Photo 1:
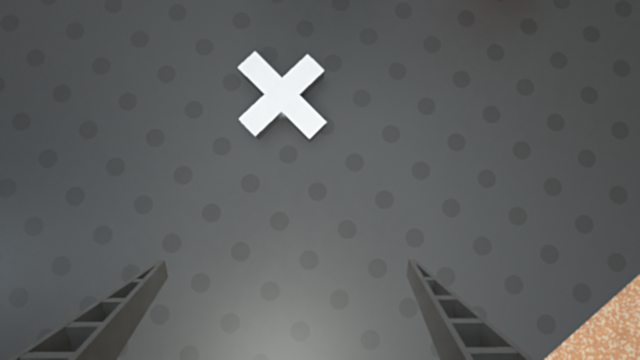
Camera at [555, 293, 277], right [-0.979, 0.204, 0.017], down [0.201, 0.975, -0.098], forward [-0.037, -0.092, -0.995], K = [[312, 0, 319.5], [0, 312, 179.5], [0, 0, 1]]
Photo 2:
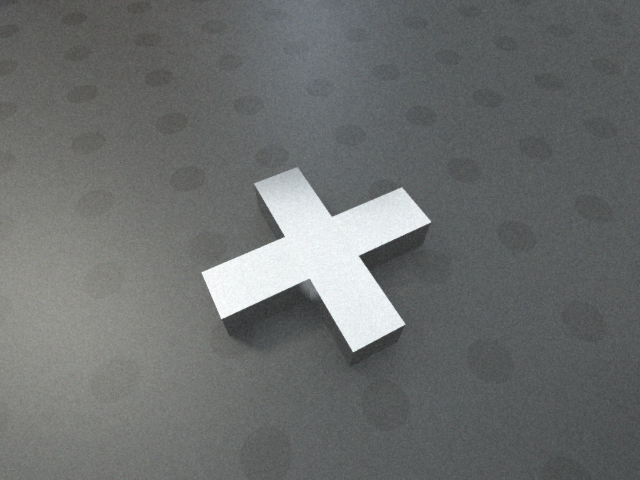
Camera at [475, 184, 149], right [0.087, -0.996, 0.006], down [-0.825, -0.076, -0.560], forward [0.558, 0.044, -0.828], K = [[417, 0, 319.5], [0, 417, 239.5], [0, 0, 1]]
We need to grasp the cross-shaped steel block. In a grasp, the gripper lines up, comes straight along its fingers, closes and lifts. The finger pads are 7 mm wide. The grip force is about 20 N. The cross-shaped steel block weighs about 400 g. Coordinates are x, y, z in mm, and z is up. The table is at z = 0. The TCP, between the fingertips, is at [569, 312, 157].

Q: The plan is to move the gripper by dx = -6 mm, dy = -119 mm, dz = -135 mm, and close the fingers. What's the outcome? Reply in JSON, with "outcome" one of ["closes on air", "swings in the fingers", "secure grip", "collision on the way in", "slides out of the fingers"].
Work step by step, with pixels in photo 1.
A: Open fingertips: [227, 95] and [334, 95]
Their height above the table: 22 mm
Way in: clear.
Between the pads: nothing. They close 4 mm short of it.
Answer: {"outcome": "closes on air"}

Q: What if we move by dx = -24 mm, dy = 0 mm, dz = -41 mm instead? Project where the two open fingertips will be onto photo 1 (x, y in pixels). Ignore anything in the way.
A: [252, 243] and [429, 242]

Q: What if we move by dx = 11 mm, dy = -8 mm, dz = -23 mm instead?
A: [164, 246] and [365, 245]

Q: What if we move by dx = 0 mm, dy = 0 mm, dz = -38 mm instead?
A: [203, 254] and [384, 253]

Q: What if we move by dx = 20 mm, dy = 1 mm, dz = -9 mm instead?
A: [127, 277] and [354, 275]
